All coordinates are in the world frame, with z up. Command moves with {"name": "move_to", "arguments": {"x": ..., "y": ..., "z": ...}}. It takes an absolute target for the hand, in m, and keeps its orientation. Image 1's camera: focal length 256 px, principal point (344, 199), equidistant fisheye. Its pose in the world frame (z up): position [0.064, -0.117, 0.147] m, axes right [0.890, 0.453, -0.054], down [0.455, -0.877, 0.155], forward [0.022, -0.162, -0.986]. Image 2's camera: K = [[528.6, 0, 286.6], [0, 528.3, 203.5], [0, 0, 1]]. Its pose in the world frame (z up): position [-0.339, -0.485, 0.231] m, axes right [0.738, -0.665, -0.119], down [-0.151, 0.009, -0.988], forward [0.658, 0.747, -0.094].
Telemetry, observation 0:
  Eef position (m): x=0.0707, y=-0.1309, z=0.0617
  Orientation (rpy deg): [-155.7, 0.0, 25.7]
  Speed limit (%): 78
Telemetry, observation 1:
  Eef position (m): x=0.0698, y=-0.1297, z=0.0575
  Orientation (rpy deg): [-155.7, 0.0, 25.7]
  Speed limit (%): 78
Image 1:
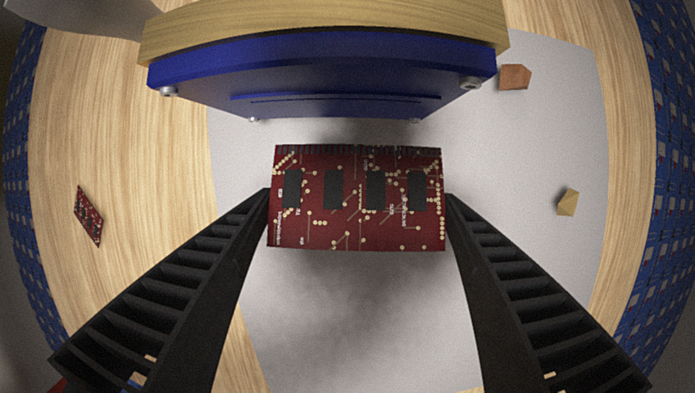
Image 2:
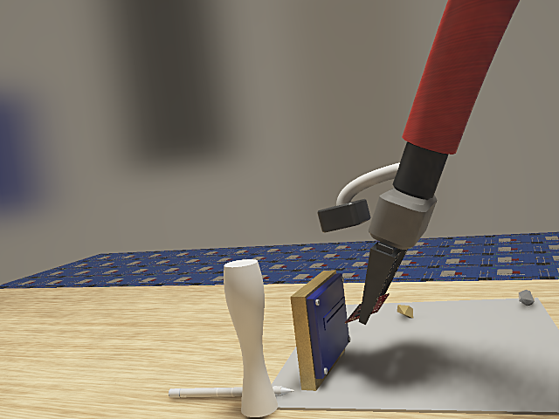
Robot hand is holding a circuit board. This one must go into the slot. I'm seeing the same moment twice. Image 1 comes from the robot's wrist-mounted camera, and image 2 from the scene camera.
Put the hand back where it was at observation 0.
{"name": "move_to", "arguments": {"x": 0.0707, "y": -0.1309, "z": 0.0617}}
